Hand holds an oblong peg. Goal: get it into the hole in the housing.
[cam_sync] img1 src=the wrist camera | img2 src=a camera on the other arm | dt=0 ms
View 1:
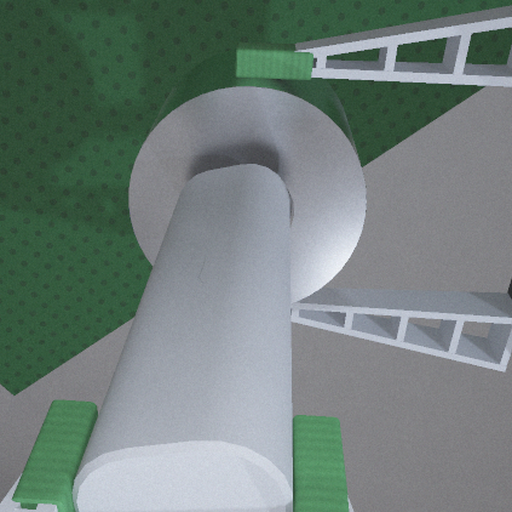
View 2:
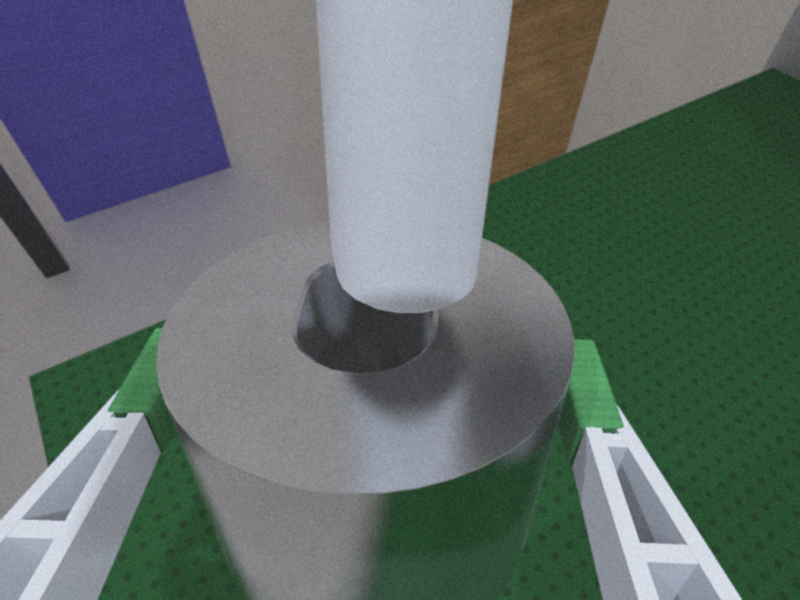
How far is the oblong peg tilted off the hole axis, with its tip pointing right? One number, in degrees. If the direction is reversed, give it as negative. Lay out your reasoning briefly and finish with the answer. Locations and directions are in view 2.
Tip at (400, 259)
30 mm back along its center line: (404, 115)
If it were straight, that would be at (401, 116)
The difference has a component of 3.4 px right
At about 5.68 px/mm, that's 3.4 / 5.68 = 0.6 mm
Its tail end leans asin(0.6 / 30) = 1° that way, so its tip points left
Final answer: -1
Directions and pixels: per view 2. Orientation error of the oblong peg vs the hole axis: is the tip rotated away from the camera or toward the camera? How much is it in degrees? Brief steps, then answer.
Tip at (400, 259)
30 mm back along its center line: (404, 115)
If it were straight, that would be at (401, 116)
The difference has a component of 0.7 px away from the camera
At about 1.95 px/mm, that's 0.7 / 1.95 = 0.4 mm
Its tail end leans asin(0.4 / 30) = 1° that way, so its tip points toward the camera
Final answer: Toward, 1°
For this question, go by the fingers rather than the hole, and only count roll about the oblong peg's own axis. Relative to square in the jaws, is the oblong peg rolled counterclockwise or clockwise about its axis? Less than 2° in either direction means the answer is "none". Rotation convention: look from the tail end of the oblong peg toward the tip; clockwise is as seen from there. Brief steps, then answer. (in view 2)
Across its tip, its midline runs from (340, 265) to (459, 254)
Square in the fingers, that would run from (340, 257) to (461, 262)
So it's rolled about 14° counterclockwise
Final answer: Counterclockwise
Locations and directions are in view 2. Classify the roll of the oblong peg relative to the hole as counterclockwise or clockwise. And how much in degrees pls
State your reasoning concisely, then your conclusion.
Across its tip, its midline runs from (340, 265) to (459, 254)
Matched to the hole, that would run from (340, 257) to (461, 262)
So it's rolled about 14° counterclockwise
Final answer: Counterclockwise, 14°
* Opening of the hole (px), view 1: (236, 211)
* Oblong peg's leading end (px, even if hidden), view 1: (233, 205)
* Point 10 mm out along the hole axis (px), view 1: (235, 222)
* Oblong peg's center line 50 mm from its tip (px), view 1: (221, 272)
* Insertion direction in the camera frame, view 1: [0.07, -0.57, 0.82]
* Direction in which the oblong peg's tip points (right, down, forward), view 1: [0.08, -0.56, 0.83]
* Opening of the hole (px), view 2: (367, 305)
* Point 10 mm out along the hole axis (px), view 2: (365, 267)
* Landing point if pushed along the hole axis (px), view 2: (400, 304)
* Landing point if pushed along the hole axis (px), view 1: (235, 192)
